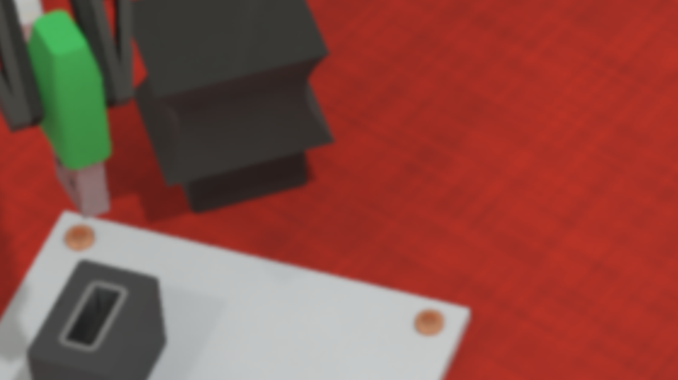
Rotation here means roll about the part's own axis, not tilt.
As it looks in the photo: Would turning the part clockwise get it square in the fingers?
yes
